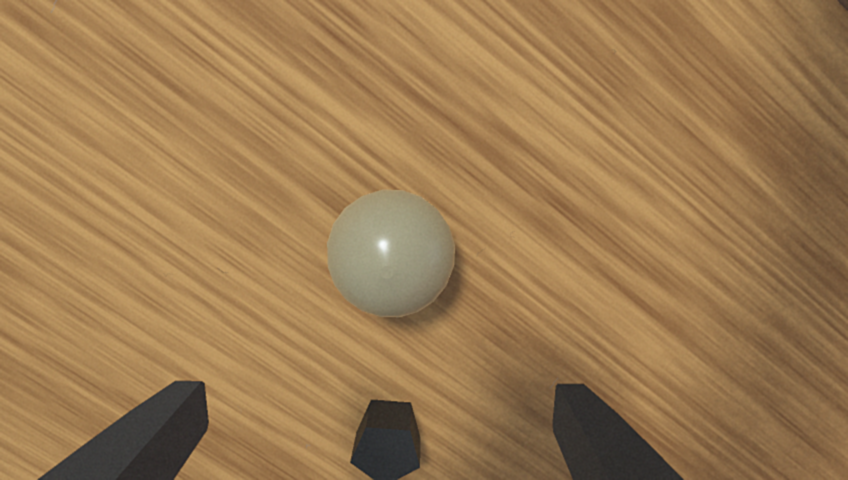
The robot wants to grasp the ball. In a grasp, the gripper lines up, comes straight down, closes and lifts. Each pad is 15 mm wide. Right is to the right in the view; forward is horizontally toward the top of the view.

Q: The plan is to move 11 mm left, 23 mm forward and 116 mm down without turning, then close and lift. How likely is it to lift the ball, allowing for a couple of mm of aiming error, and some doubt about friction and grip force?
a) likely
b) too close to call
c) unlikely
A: a
